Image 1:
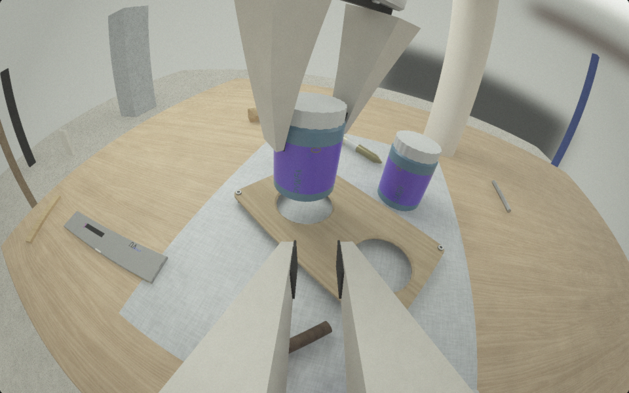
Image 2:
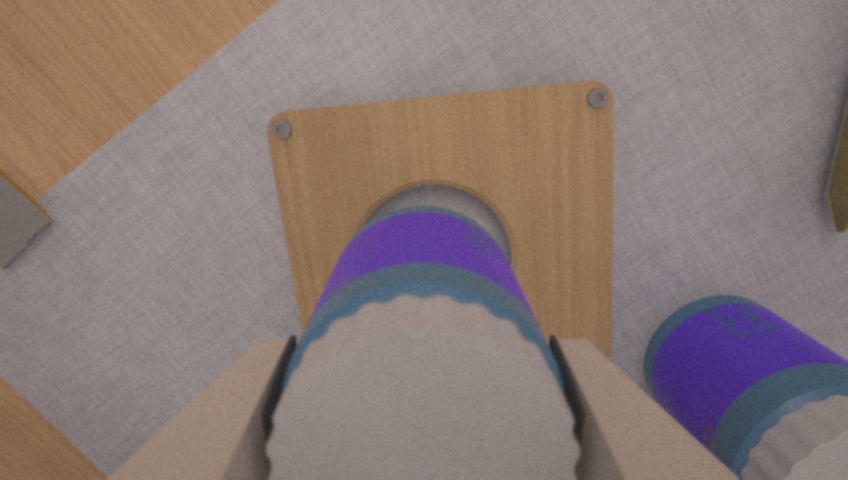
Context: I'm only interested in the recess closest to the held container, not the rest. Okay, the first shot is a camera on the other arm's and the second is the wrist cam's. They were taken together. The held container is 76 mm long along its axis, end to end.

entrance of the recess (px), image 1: x=304, y=202
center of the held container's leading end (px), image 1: x=303, y=183
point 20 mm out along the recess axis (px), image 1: x=306, y=186
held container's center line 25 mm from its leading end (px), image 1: x=306, y=159
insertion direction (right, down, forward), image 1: [-0.10, 0.76, 0.64]
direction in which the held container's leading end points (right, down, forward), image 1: [-0.10, 0.76, 0.64]
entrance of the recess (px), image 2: x=433, y=263
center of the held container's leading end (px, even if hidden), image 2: x=422, y=290
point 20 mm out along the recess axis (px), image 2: x=434, y=284
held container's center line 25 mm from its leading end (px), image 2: x=422, y=327
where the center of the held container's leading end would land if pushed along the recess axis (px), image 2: x=422, y=263
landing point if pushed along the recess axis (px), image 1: x=301, y=203
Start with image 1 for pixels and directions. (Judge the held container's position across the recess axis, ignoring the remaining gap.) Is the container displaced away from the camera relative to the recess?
No
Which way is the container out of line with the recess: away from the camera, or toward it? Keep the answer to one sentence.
It is out of line toward the camera.
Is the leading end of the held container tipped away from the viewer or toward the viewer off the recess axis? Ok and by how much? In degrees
0°
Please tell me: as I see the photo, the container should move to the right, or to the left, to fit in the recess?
To the right
